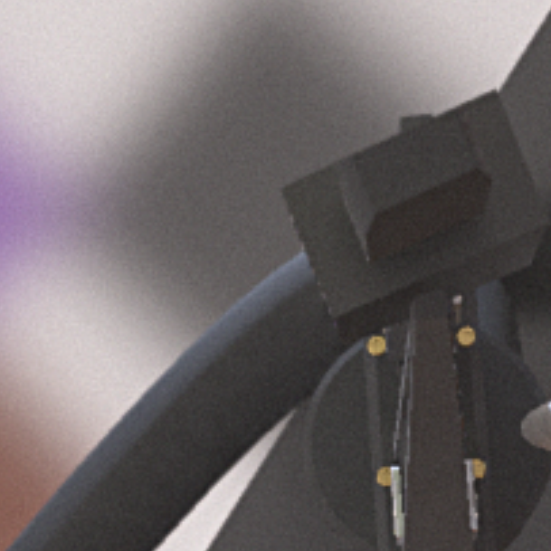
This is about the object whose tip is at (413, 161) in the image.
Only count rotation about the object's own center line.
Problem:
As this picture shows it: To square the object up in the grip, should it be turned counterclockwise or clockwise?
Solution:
clockwise
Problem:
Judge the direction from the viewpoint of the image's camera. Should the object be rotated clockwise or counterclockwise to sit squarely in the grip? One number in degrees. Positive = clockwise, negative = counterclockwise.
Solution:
+18
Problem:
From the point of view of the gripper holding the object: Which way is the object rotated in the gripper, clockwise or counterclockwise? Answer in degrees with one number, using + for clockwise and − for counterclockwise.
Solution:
+18
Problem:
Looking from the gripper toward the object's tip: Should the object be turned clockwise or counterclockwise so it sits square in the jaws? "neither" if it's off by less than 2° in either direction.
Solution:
counterclockwise
